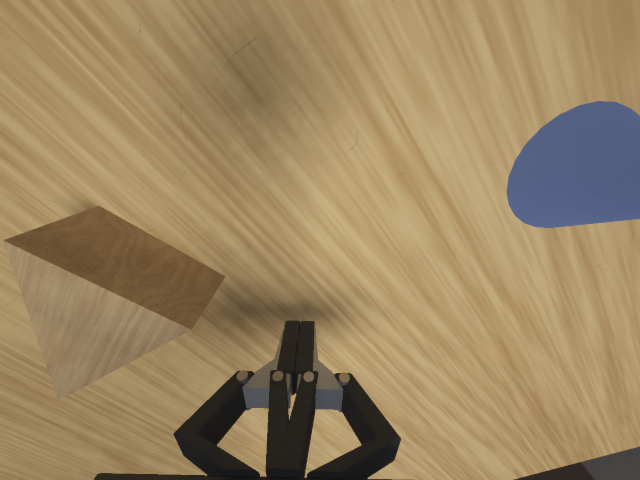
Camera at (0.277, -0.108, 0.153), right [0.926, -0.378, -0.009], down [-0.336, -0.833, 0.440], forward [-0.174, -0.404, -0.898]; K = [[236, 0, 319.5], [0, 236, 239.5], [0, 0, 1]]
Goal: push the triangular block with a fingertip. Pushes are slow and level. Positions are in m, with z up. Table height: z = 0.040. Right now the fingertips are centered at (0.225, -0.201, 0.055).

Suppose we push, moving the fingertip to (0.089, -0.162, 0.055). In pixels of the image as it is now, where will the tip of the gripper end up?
(67, 347)

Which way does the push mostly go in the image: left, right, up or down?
left

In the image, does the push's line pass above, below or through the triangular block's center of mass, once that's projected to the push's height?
Below it

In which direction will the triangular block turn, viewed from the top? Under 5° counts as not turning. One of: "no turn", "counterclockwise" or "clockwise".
clockwise

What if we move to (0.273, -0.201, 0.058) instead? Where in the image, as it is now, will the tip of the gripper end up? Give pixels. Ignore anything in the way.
(383, 310)

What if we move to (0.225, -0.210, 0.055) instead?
(306, 341)

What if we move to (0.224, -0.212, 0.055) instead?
(306, 344)
